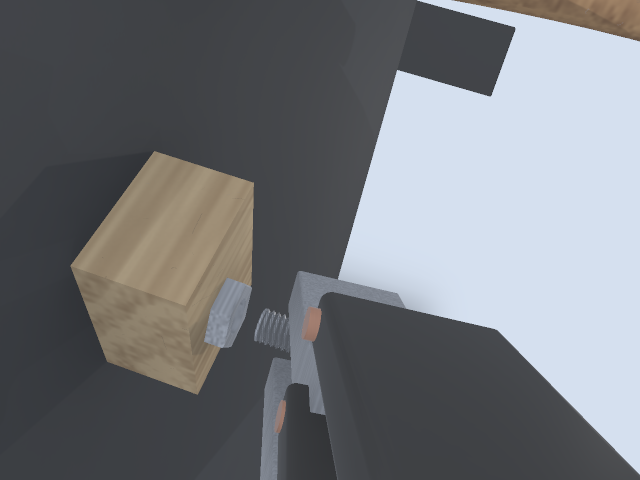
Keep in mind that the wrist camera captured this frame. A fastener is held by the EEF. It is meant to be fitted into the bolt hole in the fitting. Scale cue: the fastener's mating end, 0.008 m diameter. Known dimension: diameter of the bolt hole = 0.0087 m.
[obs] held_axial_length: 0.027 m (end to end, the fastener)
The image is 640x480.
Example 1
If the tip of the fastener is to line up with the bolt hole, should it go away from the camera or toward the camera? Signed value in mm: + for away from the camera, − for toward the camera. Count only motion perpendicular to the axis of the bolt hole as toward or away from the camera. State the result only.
0.1

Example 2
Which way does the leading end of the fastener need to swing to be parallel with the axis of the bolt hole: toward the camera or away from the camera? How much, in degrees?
0°

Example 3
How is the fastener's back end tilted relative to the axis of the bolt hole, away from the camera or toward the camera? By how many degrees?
0°

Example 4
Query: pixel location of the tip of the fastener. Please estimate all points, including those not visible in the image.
x=260, y=324

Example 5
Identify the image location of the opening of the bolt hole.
x=238, y=316

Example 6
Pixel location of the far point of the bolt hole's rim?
x=241, y=317

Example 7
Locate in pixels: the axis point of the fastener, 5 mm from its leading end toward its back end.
x=280, y=331

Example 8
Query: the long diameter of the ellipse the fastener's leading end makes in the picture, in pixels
35 px

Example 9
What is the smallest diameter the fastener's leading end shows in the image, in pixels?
6 px

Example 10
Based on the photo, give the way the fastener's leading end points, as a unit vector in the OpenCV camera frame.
[-0.94, -0.31, 0.11]

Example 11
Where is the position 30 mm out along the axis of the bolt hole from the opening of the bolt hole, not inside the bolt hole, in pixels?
x=365, y=360

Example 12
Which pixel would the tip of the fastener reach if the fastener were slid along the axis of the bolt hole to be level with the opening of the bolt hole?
x=238, y=316

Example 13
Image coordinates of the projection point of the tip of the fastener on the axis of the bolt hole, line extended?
x=260, y=324
